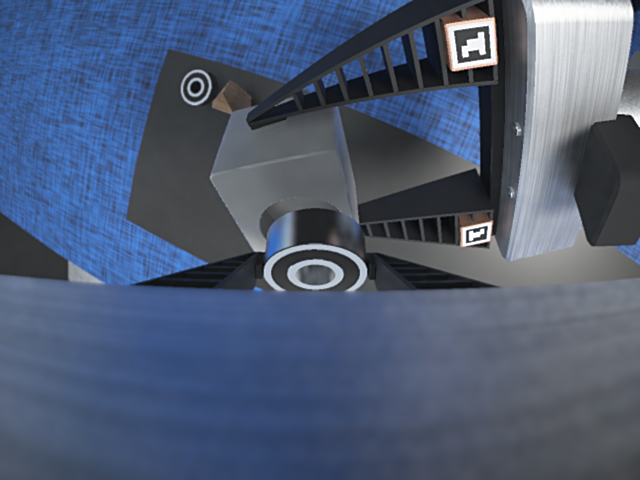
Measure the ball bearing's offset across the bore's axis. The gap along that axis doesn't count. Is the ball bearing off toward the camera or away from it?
toward
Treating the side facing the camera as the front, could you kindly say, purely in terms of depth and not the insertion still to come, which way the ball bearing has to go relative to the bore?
Toward the back
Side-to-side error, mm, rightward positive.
5 mm
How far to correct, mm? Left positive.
5 mm
